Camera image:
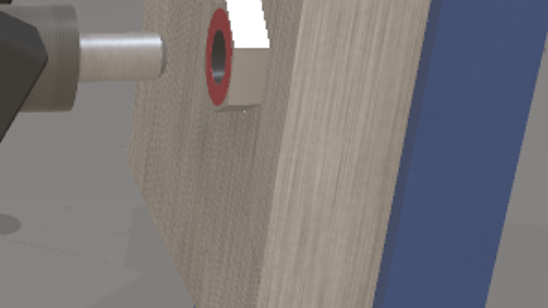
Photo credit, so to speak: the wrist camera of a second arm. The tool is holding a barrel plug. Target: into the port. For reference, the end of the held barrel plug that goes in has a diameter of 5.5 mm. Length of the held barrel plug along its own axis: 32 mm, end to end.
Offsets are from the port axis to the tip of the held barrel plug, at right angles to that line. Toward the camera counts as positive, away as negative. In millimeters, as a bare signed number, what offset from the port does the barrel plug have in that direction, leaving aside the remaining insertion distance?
-12.4
